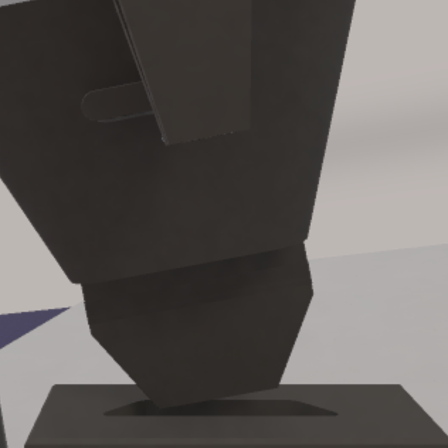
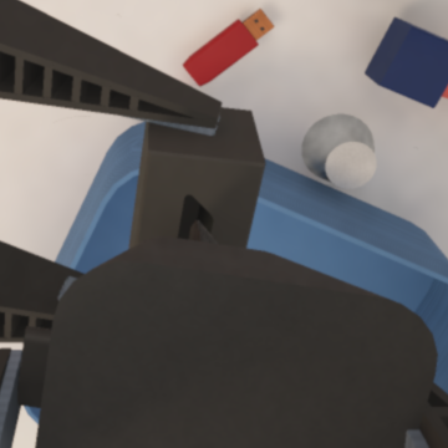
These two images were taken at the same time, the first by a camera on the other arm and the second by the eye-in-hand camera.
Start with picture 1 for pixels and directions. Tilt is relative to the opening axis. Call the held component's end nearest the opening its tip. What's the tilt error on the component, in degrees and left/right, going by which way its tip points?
11° right
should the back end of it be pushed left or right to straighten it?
right
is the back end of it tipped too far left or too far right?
left
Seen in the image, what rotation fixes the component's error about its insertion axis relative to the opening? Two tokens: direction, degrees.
anticlockwise 2
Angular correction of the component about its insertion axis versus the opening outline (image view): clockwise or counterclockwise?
counterclockwise
